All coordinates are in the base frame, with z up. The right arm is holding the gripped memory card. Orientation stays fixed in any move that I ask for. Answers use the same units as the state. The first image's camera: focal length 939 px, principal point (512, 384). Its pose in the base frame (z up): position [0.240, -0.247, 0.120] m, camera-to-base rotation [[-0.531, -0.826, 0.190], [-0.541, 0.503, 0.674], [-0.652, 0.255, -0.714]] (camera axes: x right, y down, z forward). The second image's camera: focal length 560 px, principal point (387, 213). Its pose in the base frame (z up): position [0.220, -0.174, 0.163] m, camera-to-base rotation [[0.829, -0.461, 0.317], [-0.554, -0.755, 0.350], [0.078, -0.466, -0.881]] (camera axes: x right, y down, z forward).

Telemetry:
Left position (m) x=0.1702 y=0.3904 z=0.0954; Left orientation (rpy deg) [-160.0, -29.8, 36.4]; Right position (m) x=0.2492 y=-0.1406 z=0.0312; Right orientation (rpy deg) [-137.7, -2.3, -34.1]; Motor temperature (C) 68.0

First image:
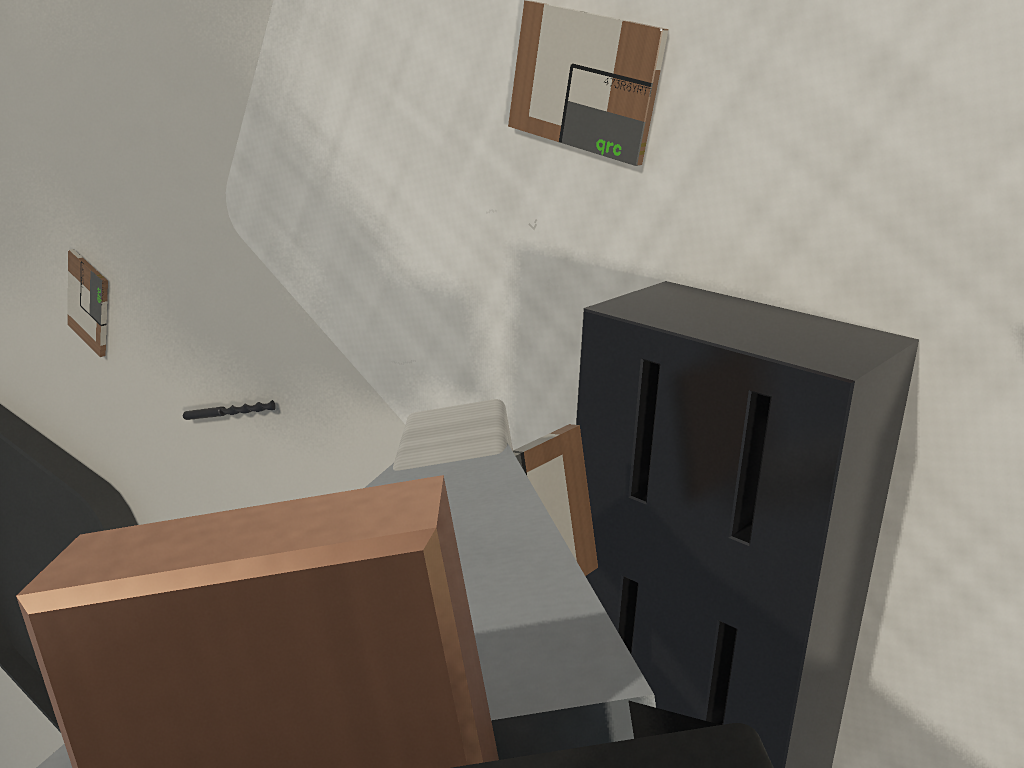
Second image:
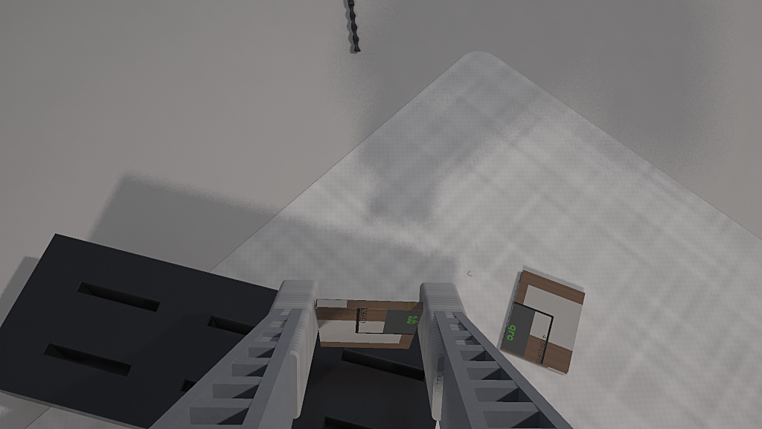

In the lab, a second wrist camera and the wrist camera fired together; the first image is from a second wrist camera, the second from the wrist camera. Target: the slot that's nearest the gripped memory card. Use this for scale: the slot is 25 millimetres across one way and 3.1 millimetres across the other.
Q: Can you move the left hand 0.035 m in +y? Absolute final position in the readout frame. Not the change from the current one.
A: x=0.1702 y=0.4254 z=0.0954
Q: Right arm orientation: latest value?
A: [-137.7, -2.3, -34.1]
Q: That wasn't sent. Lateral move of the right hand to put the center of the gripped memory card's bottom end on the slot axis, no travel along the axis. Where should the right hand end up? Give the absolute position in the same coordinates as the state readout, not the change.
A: x=0.2531 y=-0.1458 z=0.0312
